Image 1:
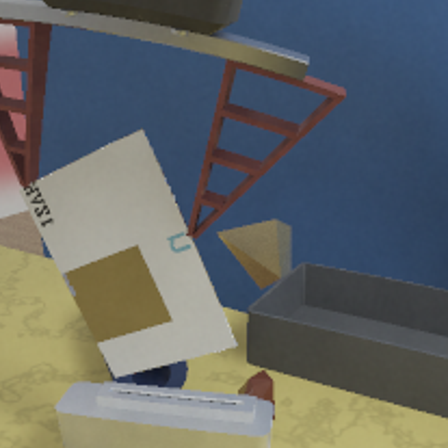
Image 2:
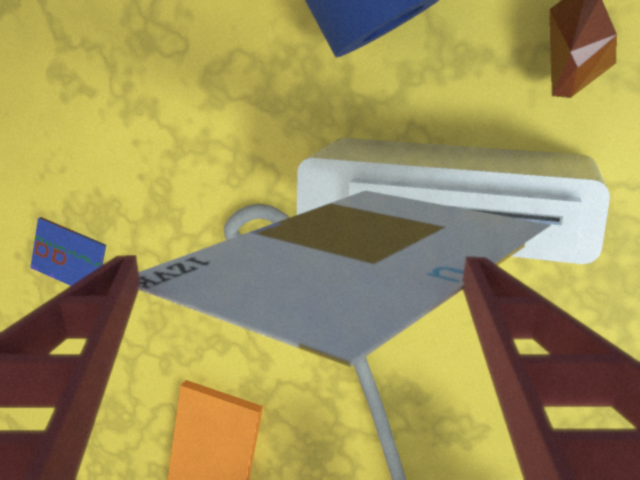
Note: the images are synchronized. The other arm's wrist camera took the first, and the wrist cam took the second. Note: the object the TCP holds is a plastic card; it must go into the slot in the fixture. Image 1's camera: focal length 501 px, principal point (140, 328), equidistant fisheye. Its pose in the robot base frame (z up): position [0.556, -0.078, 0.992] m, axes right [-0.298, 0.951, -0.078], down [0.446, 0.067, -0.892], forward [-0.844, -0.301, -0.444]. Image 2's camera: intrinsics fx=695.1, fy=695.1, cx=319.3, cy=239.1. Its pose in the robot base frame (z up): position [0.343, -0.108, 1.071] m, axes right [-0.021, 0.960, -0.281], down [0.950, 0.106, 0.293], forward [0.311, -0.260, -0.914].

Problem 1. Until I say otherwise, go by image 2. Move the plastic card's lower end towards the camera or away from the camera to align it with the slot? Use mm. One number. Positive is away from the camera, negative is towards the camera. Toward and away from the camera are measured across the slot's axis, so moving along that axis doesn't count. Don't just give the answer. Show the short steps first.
Image 2: tip at (451, 207), slot at (459, 211)
Image 1: tip at (173, 362), slot at (175, 396)
Let g be the gap along the axis, d the offset away from image 2's camera, and s the offset to the right in image 2
s ≈ -2.4 mm
In image 2 it looks -0.1 mm out along the axis: 0.27 g + 0.96 d + 0.02 s = -0.1
In image 1 it looks 13.3 mm out along the axis: 0.83 g - 0.48 d - 0.3 s = 13.3
Solving: g = 13.0 mm, d = -3.7 mm
So: +3.7
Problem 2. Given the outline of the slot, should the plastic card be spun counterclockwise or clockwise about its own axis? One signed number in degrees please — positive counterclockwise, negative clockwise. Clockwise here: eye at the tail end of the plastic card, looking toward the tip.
-1
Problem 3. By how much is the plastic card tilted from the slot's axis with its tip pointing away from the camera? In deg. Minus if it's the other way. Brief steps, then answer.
Tip at (451, 207)
50 mm back along its center line: (341, 259)
If it were straight, that would be at (423, 271)
The difference has a component of 26.3 px away from the camera
At about 4.54 px/mm, that's 26.3 / 4.54 = 5.8 mm
Its tail end leans asin(5.8 / 50) = 7° that way, so its tip points towards the camera
So: -7
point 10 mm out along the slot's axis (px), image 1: (173, 375)
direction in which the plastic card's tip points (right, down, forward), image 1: [0.41, 0.85, 0.32]
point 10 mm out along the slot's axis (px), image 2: (455, 220)
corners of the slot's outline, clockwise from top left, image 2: (368, 200), (556, 218), (555, 222), (368, 204)
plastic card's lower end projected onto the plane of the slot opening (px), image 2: (456, 195)
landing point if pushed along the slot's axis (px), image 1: (174, 390)
